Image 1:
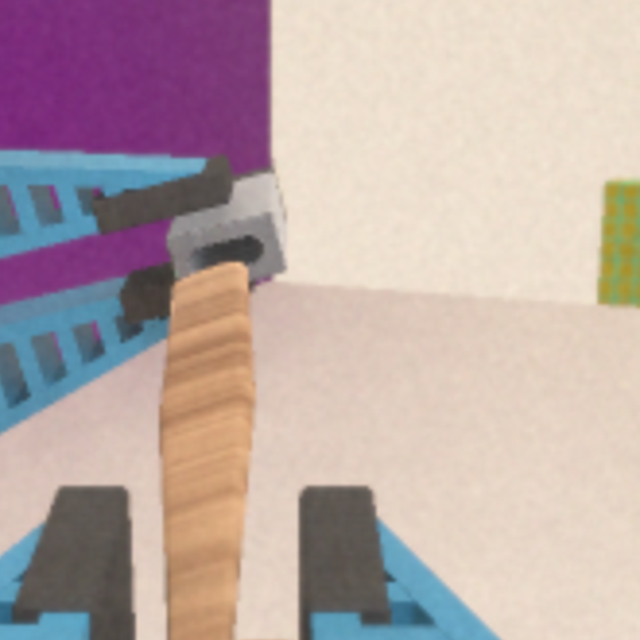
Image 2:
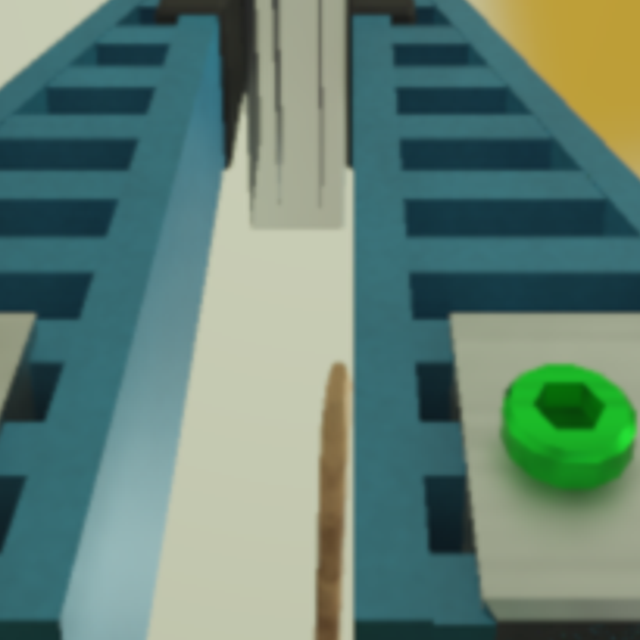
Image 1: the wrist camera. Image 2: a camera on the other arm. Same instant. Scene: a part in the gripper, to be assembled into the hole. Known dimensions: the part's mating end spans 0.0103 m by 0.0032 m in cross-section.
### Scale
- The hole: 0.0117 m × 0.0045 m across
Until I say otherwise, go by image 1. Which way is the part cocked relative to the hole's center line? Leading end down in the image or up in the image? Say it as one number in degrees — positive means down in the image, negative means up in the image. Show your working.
Leading end at (210, 275)
50 mm back along its center line: (207, 397)
If it were straight, that would be at (188, 387)
The difference has a component of 10.3 px down in the image
At about 9.16 px/mm, that's 10.3 / 9.16 = 1.1 mm
Its back end leans asin(1.1 / 50) = 1° that way, so its leading end points up in the image
So: -1
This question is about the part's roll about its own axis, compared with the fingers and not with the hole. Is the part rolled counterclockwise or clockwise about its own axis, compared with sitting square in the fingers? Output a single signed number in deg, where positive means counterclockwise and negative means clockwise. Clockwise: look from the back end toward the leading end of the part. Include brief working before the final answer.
Across its leading end, its midline runs from (188, 282) to (232, 267)
Square in the fingers, that would run from (187, 275) to (233, 274)
So it's rolled about 18° counterclockwise
So: 18
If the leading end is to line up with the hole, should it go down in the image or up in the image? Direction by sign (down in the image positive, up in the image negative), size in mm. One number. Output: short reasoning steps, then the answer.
Leading end at (210, 275), hole at (226, 256)
Gap along the axis ≈ 27.7 mm
Pushed straight in, it lands at (218, 232)
Its miss has a component of 23.2 px up in the image
Scale that way ≈ 6.51 px/mm
Offset = 23.2 / 6.51 = 3.6 mm
So: 3.6
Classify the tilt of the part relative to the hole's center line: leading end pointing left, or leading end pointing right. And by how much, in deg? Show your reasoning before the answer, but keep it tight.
Leading end at (210, 275)
50 mm back along its center line: (207, 397)
If it were straight, that would be at (188, 387)
The difference has a component of 19.0 px right
At about 9.63 px/mm, that's 19.0 / 9.63 = 2.0 mm
Its back end leans asin(2.0 / 50) = 2° that way, so its leading end points left
So: left, 2°
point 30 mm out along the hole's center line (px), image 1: (217, 305)
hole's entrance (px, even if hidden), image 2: (301, 183)
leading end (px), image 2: (337, 381)
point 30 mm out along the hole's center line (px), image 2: (305, 396)
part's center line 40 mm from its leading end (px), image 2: (329, 608)
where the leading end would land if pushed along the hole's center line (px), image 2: (336, 184)
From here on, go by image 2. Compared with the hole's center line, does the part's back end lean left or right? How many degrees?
left, 2°
